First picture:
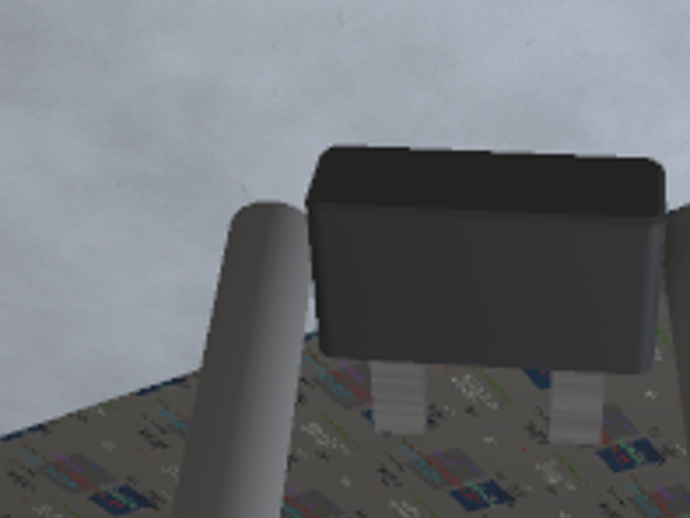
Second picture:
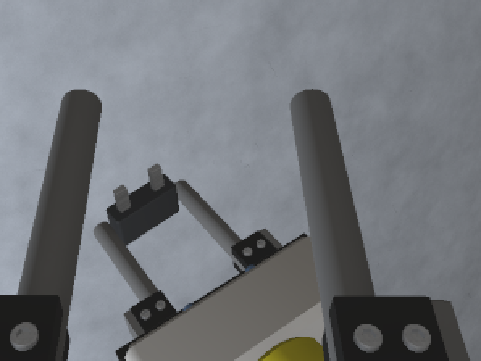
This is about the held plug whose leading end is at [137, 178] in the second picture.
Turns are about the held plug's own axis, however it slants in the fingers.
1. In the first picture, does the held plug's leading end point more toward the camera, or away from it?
Away

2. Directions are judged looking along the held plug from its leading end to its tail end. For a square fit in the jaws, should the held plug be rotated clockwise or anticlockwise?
Clockwise

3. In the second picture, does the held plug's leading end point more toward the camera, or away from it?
Toward
